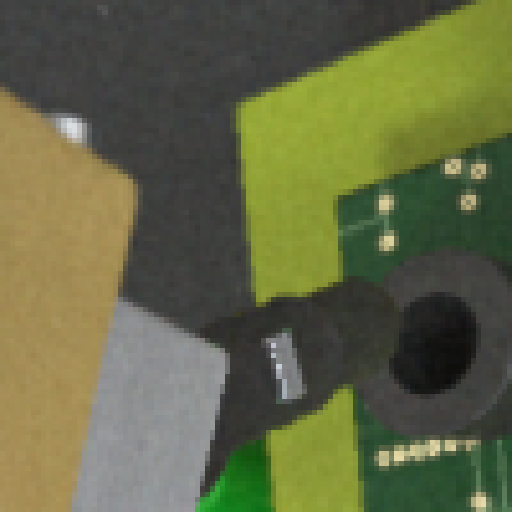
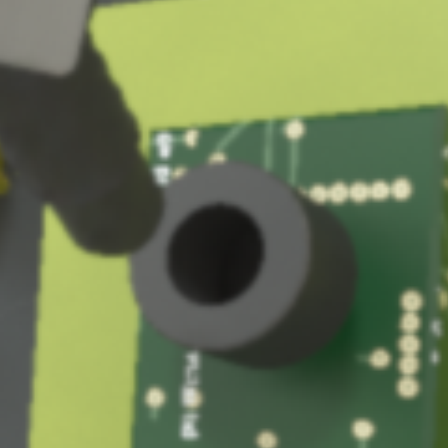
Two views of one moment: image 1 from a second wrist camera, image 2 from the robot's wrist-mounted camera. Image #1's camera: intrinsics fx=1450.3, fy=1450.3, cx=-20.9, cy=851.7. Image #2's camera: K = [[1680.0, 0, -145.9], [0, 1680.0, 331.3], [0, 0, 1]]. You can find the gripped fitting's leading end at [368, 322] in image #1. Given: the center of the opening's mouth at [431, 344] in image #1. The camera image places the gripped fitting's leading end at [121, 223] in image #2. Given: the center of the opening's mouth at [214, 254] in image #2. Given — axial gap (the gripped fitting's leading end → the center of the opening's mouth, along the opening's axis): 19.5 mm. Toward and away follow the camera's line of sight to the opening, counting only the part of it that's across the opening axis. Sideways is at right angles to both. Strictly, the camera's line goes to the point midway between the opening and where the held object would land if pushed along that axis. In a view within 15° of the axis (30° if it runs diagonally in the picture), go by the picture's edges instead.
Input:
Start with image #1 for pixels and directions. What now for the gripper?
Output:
Tilt the gripped fitting's back end 19 deg toward the top of the picture, pivoting on its tip. Move the gripped fitting 1.1 mm toward the bottom of the picture and 1.7 mm away from the viewer. Then push it straight in.
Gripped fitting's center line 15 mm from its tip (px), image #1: [290, 357]
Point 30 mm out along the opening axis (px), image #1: [304, 320]
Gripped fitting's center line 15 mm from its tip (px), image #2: [77, 147]
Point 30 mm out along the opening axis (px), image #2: [91, 197]
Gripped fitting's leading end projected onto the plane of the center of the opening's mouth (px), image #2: [198, 257]
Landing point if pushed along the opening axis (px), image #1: [446, 338]
